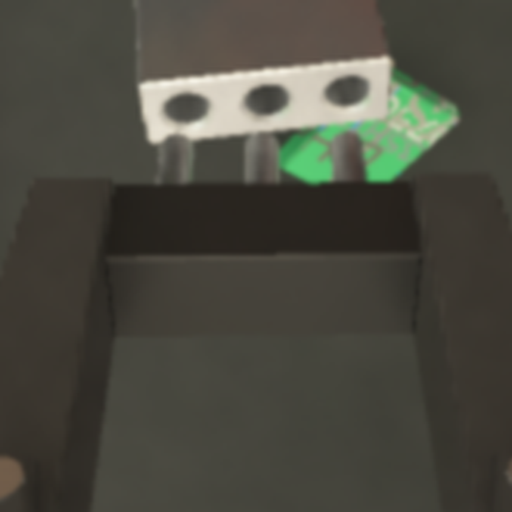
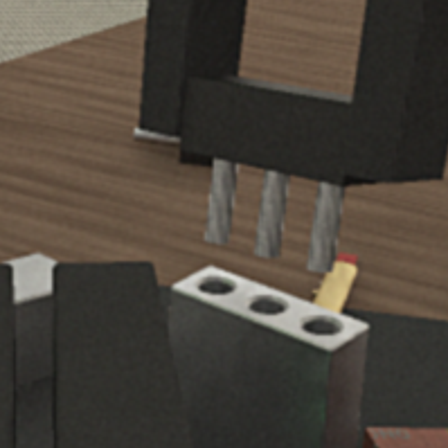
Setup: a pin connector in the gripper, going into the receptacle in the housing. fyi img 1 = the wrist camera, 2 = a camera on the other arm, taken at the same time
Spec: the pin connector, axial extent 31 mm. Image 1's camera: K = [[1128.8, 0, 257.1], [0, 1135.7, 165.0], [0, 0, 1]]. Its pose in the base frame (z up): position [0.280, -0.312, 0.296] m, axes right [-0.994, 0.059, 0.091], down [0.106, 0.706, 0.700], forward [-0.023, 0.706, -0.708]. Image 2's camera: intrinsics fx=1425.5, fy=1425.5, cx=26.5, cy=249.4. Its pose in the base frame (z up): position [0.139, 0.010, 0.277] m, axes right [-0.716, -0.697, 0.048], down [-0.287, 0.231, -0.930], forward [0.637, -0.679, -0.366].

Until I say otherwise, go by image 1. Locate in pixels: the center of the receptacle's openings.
(267, 103)
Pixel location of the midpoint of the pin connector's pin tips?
(261, 145)
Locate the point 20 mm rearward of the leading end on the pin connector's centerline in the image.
(262, 237)
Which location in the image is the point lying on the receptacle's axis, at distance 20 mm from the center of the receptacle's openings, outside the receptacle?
(282, 210)
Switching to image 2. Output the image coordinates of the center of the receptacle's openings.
(267, 304)
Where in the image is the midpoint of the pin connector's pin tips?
(266, 255)
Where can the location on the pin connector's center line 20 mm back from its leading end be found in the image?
(280, 148)
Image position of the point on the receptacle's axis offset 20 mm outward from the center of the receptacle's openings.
(273, 206)
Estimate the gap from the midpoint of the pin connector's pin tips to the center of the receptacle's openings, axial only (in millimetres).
9.3
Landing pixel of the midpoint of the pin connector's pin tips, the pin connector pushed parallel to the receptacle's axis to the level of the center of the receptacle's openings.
(263, 299)
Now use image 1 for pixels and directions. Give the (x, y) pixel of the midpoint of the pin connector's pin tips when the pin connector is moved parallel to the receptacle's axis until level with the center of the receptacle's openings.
(255, 98)
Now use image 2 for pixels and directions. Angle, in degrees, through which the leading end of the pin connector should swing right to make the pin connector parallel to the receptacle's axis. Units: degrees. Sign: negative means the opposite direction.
3.7
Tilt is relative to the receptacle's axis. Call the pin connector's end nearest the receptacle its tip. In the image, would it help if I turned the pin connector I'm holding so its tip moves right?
Yes
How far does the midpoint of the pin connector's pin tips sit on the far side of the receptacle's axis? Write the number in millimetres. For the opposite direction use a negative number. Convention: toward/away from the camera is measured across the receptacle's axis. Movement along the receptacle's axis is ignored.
2.1
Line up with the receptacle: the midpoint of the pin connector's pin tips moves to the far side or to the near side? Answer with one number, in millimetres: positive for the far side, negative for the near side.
-2.1
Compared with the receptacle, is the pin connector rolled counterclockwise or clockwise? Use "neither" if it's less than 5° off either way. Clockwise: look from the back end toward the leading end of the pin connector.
neither
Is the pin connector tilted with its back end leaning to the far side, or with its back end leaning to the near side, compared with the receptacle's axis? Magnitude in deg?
13.6° to the far side
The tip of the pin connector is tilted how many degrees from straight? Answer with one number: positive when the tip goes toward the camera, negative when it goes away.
+13.6°
